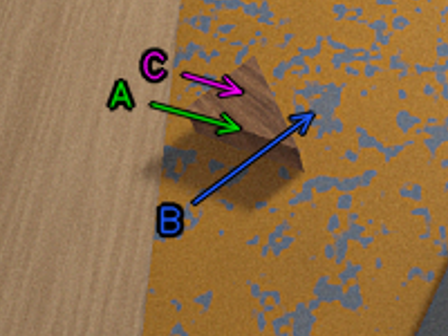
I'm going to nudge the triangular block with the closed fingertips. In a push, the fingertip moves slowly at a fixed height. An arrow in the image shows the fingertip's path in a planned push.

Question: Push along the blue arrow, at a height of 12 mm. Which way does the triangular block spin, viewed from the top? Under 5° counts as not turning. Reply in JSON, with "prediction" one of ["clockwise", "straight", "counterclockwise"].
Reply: {"prediction": "counterclockwise"}

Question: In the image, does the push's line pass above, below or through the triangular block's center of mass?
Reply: Below it

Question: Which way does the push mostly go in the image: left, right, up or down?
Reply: right

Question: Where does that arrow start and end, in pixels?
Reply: From [194, 202] to [311, 114]
